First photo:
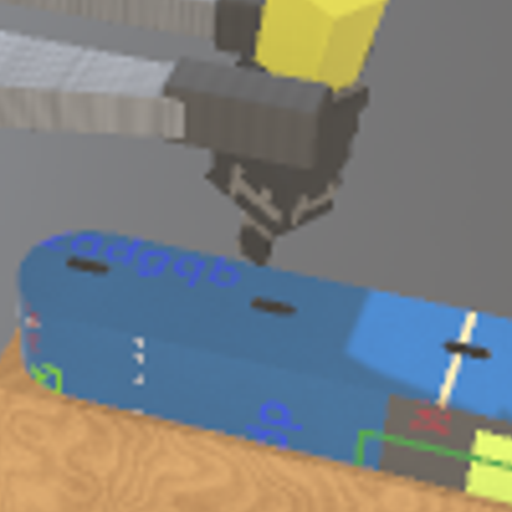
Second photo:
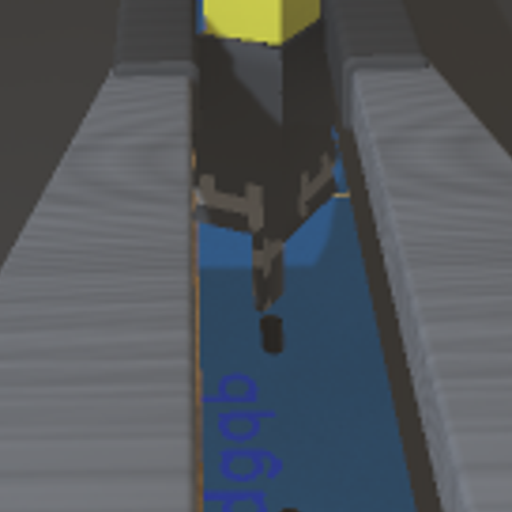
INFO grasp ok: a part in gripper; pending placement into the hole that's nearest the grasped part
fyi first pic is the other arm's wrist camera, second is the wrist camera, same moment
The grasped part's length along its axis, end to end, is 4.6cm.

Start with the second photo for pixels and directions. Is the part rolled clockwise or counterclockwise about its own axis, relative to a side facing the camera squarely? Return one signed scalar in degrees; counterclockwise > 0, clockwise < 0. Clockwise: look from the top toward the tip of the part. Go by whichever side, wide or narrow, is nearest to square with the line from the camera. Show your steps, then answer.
Across its tip, its midline runs from (262, 298) to (275, 302)
Square to the camera, that would run from (261, 300) to (276, 300)
So it's rolled about 26° clockwise
Final answer: -26

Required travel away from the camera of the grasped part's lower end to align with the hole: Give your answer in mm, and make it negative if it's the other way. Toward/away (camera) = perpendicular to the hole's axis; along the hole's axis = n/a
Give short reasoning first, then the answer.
The second photo: tip at (269, 300), hole at (272, 333)
The first photo: tip at (251, 255), hole at (272, 306)
Let g be the gap along the axis, d the offset away from the second photo's camera, and s the offset to the right in the second photo
s ≈ -0.3 mm
In the second photo it looks 3.6 mm out along the axis: 0.76 g + 0.65 d = 3.6
In the first photo it looks -3.6 mm across the axis (right is positive): 0.96 d - 0.3 s = -3.6
Solving: g = 8.0 mm, d = -3.8 mm
Final answer: +3.8

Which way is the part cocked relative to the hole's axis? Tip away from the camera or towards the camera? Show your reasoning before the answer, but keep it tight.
If it were straight, the part would be seen about 51° from end-on
It's seen about 61° from end-on
Its top leans 61 - 51 = 10° away from the camera, so its tip points towards the camera
Final answer: Towards

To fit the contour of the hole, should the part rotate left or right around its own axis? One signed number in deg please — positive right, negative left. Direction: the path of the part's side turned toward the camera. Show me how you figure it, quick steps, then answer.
Across its tip, its midline runs from (262, 298) to (275, 302)
Matched to the hole, that would run from (261, 300) to (276, 300)
So it's rolled about 29° left
Final answer: +29

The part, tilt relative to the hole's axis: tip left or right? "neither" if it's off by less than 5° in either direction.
neither

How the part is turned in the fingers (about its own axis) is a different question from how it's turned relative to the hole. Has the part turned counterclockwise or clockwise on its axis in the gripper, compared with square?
Clockwise

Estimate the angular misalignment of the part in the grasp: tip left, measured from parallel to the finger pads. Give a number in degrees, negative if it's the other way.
0
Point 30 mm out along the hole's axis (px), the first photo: (284, 135)
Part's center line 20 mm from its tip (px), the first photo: (282, 146)
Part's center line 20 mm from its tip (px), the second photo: (265, 135)
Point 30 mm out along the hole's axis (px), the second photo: (270, 116)
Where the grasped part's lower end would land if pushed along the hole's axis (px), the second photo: (269, 356)
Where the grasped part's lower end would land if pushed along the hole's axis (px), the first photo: (248, 298)
